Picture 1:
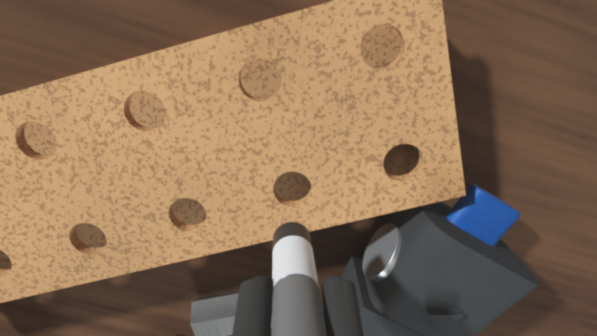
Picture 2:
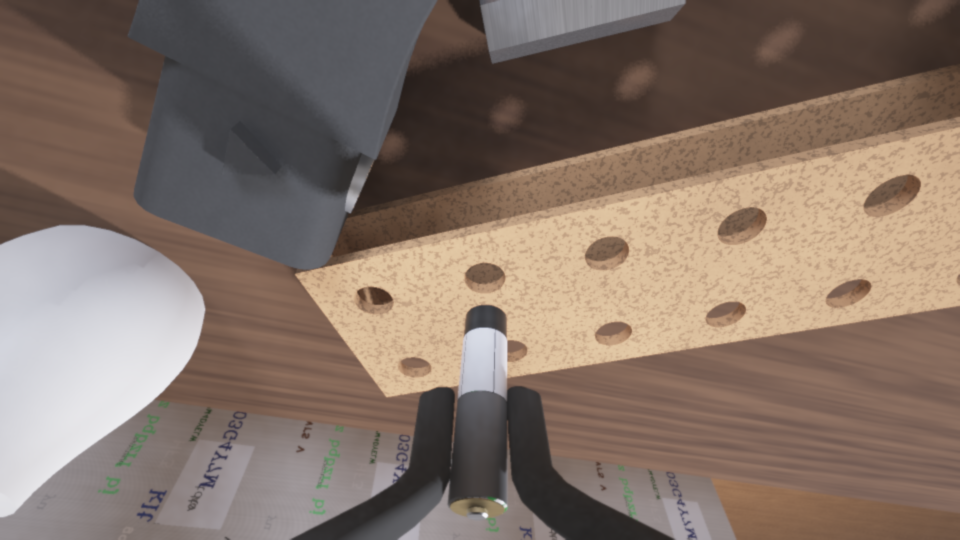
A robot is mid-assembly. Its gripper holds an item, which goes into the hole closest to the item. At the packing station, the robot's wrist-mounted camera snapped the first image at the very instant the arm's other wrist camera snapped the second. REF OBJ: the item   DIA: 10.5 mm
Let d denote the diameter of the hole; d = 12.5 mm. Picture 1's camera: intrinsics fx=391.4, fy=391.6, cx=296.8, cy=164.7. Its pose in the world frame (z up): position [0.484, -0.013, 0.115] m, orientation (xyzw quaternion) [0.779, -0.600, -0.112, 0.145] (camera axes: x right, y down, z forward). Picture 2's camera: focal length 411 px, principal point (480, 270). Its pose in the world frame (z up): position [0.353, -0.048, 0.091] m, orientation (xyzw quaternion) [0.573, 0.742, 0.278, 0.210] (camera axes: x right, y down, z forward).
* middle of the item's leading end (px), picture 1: (291, 238)
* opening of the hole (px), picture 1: (292, 189)
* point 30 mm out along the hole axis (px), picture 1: (291, 239)
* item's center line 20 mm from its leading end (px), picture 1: (295, 282)
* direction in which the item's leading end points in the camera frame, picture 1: [-0.05, -0.34, 0.94]
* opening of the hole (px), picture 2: (484, 278)
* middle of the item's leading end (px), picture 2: (486, 317)
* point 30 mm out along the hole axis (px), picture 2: (486, 360)
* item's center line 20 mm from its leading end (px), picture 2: (482, 387)
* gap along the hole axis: 20.7 mm
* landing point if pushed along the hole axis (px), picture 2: (484, 264)
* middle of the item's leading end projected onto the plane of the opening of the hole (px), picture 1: (292, 204)
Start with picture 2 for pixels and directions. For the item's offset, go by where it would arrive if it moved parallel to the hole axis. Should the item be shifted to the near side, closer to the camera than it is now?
No
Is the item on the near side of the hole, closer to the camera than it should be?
Yes
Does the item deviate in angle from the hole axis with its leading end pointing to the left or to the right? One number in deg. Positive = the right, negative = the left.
3
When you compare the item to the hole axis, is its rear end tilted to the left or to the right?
left
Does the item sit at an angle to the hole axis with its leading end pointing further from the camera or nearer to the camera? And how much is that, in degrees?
1° nearer
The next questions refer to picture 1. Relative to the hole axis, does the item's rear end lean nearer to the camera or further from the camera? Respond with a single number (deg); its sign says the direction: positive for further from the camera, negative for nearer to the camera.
-2
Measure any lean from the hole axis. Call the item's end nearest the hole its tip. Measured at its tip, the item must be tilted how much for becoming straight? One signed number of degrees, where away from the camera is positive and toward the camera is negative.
-2°
